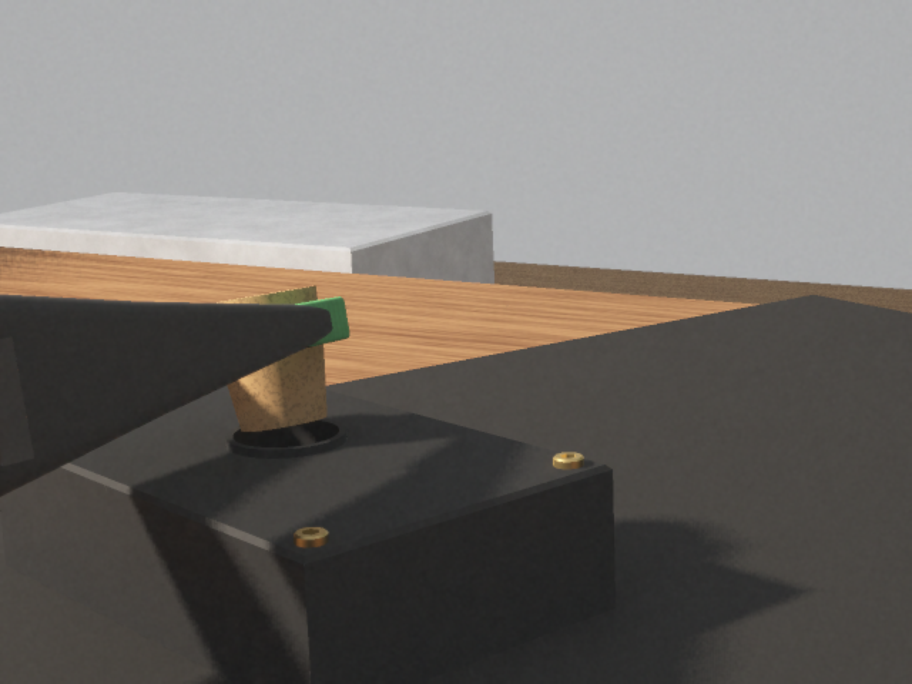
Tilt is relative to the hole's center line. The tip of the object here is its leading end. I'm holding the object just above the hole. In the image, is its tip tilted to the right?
Yes
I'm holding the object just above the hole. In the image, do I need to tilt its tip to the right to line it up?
No
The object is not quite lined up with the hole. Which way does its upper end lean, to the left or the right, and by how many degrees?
To the left, 6.3°
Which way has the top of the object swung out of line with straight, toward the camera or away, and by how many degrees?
Away from the camera, 10.3°
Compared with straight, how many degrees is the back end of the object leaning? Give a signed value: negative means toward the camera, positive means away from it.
+10.3°
